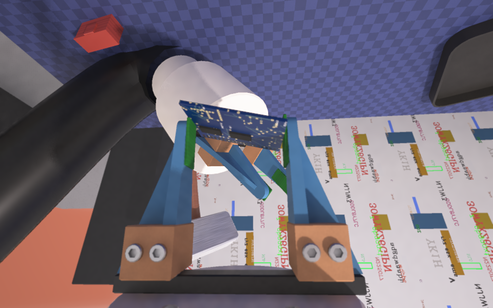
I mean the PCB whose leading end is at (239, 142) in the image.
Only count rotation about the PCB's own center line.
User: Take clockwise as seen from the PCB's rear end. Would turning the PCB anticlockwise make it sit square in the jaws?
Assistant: yes
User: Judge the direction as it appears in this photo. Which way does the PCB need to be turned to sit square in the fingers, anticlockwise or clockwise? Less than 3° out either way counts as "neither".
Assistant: anticlockwise
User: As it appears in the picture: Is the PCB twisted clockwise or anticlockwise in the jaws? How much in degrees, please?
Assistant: clockwise, 13°
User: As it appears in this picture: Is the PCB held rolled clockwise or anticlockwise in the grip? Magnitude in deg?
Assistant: clockwise, 13°
